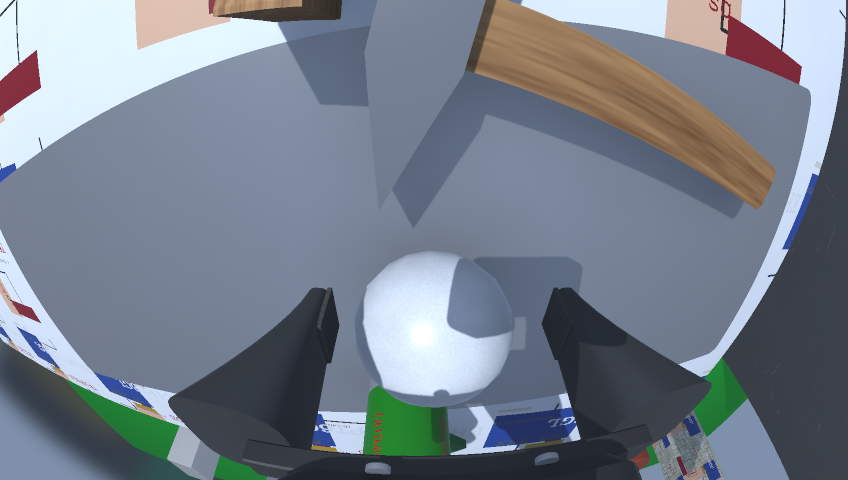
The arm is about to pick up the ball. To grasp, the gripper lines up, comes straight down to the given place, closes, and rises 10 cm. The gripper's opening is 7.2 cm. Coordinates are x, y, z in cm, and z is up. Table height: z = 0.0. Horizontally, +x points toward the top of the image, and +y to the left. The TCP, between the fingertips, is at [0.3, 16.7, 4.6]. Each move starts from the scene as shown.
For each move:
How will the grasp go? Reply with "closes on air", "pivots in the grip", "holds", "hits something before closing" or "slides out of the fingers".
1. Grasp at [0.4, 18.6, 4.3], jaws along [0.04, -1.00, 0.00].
hits something before closing
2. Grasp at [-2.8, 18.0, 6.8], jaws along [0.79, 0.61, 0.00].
closes on air
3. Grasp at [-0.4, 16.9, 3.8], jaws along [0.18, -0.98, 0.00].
holds
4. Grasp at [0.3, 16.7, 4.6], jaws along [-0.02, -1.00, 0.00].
slides out of the fingers
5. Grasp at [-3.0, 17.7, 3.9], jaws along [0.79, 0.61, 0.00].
holds
